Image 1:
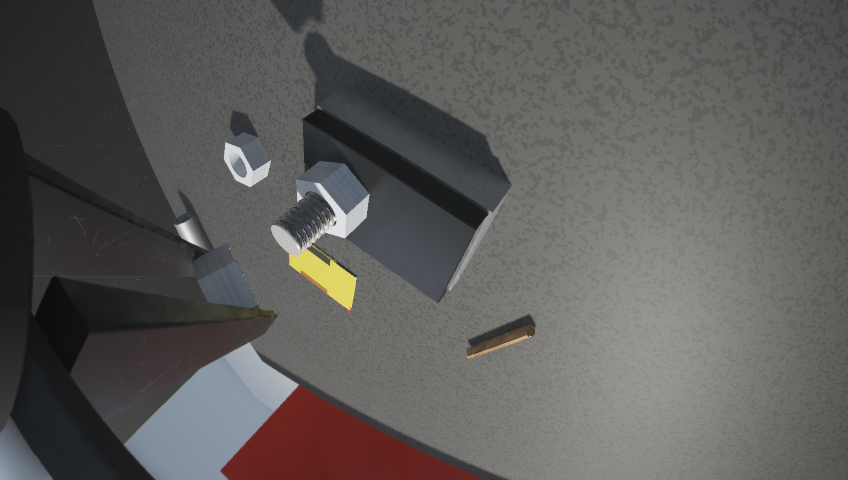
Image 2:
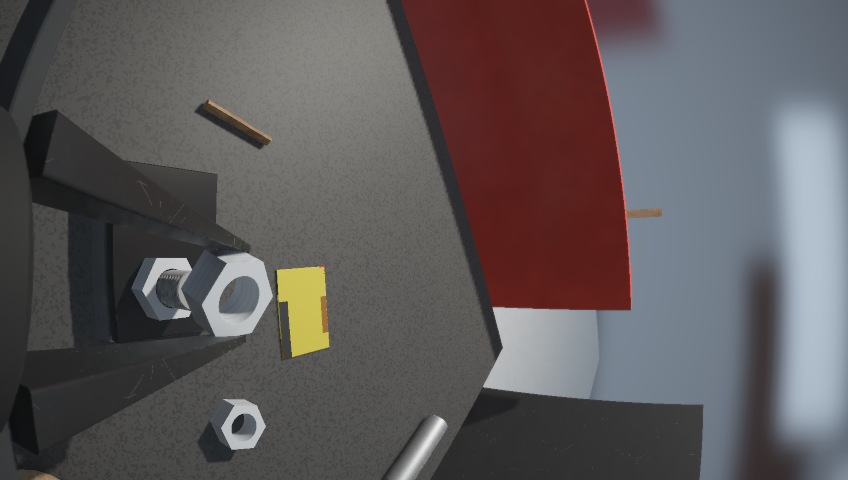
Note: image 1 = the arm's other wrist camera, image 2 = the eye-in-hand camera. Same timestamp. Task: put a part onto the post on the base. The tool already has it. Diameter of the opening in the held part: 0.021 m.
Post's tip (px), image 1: (284, 240)
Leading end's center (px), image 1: (246, 283)
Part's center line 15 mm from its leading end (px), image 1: (215, 299)
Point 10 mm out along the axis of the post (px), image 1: (269, 255)
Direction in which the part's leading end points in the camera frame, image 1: [0.78, -0.43, 0.45]
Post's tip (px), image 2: (194, 291)
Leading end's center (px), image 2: (216, 285)
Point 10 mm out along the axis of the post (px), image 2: (204, 292)
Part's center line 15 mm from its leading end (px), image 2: (236, 298)
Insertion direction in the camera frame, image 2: [-0.89, 0.04, 0.46]
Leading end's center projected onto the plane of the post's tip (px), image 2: (186, 282)
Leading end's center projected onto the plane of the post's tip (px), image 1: (290, 241)

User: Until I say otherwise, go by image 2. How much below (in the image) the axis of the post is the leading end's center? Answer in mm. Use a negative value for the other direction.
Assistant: -4

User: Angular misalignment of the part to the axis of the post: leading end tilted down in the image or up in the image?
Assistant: Up

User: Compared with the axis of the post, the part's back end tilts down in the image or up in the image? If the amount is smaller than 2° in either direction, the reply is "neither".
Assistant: Down

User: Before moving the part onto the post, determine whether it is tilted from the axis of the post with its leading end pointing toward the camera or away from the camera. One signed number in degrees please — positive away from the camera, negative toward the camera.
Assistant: -4

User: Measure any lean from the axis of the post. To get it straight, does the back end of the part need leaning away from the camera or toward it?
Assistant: Toward the camera

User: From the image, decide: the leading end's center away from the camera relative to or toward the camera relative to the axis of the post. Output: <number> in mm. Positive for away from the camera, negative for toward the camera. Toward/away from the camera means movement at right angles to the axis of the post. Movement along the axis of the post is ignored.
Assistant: -5

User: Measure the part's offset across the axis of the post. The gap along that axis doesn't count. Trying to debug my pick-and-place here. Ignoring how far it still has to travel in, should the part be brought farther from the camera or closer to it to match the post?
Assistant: Farther
